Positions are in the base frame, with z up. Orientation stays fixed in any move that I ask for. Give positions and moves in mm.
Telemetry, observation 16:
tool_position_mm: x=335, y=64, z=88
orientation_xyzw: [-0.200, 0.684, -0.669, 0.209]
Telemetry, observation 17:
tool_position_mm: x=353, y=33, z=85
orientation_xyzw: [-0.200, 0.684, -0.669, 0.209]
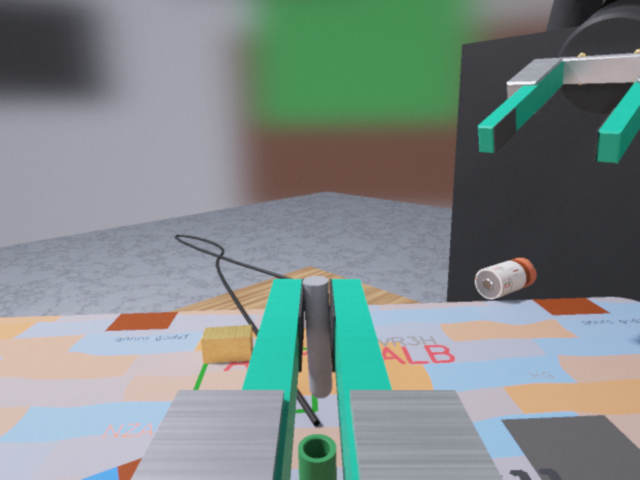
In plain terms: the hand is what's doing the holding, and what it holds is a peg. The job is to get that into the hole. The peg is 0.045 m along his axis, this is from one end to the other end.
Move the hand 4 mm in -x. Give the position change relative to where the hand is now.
x=-4, y=0, z=0
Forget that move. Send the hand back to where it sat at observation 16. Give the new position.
x=335, y=64, z=88
